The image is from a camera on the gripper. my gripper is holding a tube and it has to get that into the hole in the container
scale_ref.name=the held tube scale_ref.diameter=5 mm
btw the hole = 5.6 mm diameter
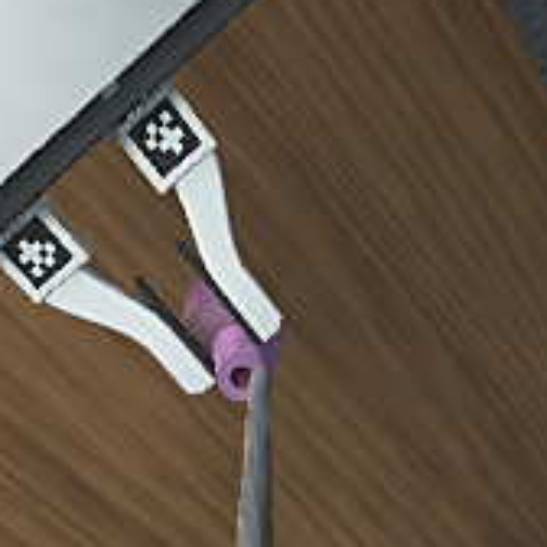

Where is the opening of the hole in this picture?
(241, 377)
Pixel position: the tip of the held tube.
(260, 378)
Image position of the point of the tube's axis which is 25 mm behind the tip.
(259, 411)
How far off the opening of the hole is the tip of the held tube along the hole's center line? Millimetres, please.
Can't tell exactly when looking along the axis: probably 3 to 24 mm. A look from the side would settle it.
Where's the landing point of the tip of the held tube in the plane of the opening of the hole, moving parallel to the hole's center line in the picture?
(257, 368)
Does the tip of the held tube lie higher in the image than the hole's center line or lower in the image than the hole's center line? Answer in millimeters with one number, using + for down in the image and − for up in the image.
-2.0
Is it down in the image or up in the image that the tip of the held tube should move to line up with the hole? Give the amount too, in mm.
2.0 mm down
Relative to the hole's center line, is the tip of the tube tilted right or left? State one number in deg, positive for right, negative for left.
5.0
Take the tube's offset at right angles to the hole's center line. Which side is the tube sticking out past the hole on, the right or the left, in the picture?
right
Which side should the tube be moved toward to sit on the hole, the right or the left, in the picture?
left
